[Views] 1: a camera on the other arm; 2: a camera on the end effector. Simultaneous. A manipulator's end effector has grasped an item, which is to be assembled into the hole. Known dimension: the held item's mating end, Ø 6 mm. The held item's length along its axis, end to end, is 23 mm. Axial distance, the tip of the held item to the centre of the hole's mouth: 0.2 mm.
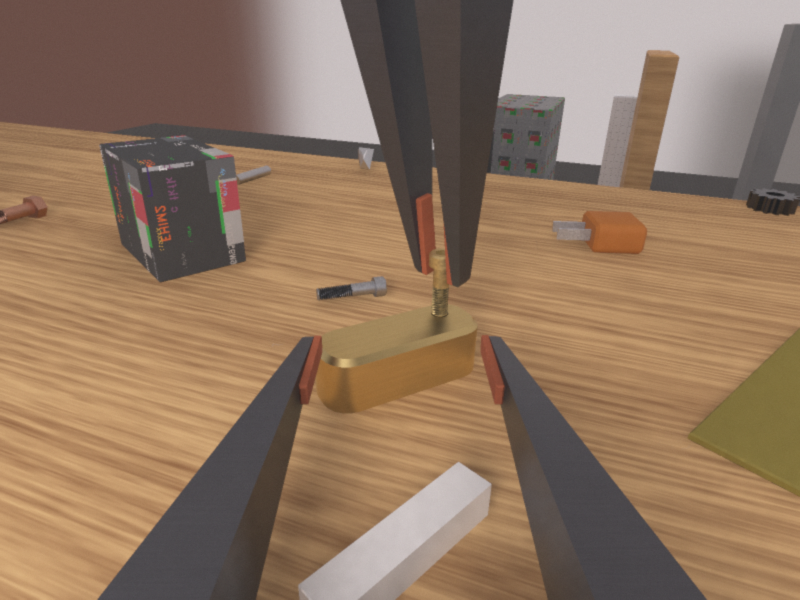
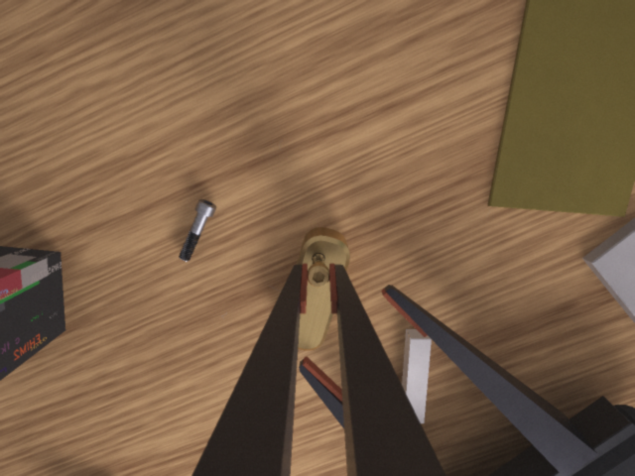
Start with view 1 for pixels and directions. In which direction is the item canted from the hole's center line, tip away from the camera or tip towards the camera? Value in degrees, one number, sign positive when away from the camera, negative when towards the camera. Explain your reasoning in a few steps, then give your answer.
Tip at [439, 313]
20 mm back along its center line: [442, 262]
If it were straight, that would be at [442, 262]
The difference has a component of 0.0 px towards the camera
At about 1.11 px/mm, that's 0.0 / 1.11 = 0.0 mm
Its tail end leans asin(0.0 / 20) = 0° that way
Final answer: 0

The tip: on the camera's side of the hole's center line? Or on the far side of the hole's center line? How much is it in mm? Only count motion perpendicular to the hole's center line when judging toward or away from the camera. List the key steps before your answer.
View 1: tip at [439, 313], hole at [439, 313]
View 2: tip at [318, 259], hole at [318, 259]
Let g be the gap along the axis, d the offset away from view 1's camera, and s the offset to the right in view 1
s ≈ -0.1 mm
In view 1 it looks 0.1 mm out along the axis: 0.88 g + 0.47 d = 0.1
In view 2 it looks 0.2 mm out along the axis: 0.3 g - 0.74 d - 0.61 s = 0.2
Solving: g = 0.2 mm, d = -0.1 mm
Final answer: Camera's side, 0.1 mm
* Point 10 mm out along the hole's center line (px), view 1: [441, 288]
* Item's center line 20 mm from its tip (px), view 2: [318, 274]
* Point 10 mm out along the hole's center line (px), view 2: [318, 266]
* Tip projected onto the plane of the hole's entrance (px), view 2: [318, 259]
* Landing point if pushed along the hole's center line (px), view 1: [439, 313]

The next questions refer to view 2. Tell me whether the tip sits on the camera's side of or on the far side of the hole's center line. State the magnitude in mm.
Far side, 0.2 mm
